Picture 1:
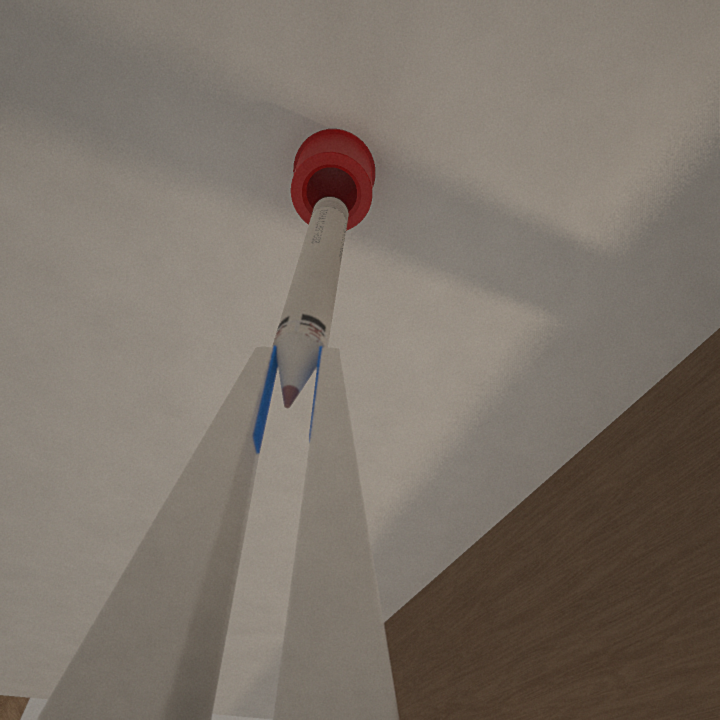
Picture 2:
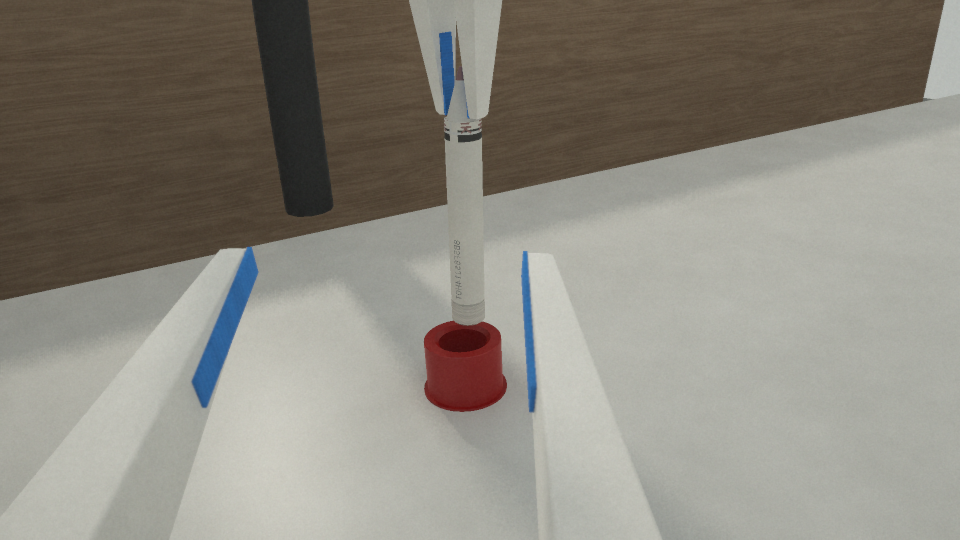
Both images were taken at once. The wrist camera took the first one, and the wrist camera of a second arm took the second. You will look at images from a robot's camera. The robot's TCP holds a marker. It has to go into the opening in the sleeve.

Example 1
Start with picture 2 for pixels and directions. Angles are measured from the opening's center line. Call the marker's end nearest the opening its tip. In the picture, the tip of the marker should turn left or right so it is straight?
right
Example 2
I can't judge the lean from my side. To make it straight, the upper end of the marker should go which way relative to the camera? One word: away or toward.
away
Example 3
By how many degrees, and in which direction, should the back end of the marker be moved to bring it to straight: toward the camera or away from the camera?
2°, away from the camera
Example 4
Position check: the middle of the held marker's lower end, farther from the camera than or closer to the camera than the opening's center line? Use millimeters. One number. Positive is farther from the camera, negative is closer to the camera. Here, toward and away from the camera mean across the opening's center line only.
3.9
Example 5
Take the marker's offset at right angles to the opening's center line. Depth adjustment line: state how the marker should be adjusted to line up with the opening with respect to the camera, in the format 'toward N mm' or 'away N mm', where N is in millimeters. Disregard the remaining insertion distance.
toward 3.9 mm
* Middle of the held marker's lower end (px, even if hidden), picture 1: (330, 213)
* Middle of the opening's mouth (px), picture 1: (331, 195)
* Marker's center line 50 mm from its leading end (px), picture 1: (318, 267)
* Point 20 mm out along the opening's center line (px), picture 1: (329, 212)
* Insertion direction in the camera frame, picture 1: [0.01, -0.66, 0.75]
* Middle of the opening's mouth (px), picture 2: (462, 337)
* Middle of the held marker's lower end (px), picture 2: (468, 318)
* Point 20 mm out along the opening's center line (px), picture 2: (460, 302)
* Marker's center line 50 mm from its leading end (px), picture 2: (465, 226)
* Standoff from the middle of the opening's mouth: 8.6 mm
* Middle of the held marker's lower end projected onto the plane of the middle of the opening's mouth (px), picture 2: (469, 333)
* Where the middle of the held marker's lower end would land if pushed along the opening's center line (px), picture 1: (331, 206)
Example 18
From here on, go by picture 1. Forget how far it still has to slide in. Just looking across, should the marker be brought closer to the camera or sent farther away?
closer
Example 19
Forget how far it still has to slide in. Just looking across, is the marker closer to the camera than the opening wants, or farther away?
farther away
